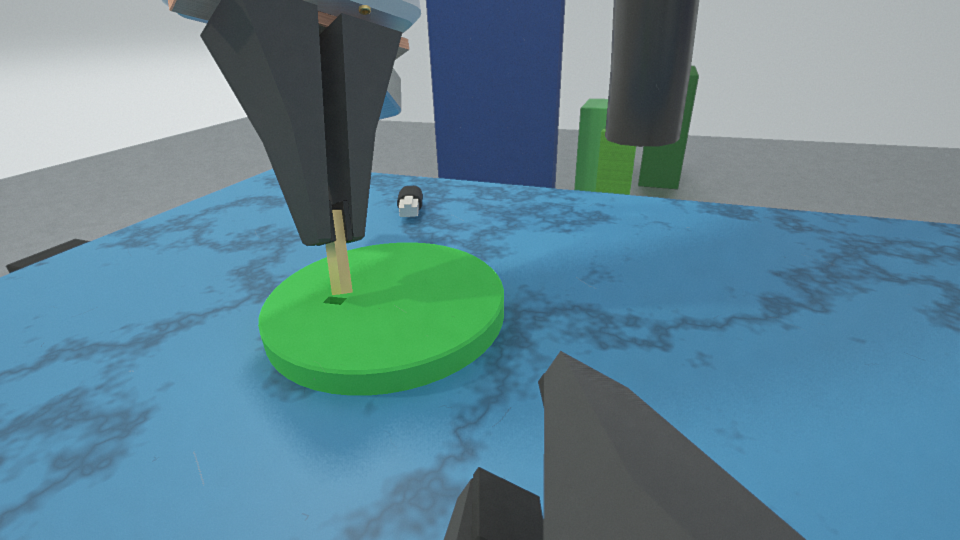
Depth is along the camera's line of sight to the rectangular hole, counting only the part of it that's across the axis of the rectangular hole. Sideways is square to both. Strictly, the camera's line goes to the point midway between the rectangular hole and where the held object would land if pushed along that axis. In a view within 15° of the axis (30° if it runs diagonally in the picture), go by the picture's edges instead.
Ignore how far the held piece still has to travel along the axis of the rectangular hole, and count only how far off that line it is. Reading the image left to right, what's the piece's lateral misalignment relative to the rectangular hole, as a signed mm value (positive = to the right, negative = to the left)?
+4 mm

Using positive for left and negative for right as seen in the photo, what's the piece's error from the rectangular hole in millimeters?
-4 mm

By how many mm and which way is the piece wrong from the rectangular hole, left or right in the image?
4 mm right

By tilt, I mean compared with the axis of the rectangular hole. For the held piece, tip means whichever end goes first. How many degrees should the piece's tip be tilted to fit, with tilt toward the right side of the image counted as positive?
4°

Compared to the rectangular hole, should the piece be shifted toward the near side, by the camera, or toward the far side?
Toward the far side, 3 mm.

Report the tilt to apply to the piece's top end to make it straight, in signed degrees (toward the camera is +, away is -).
+29°
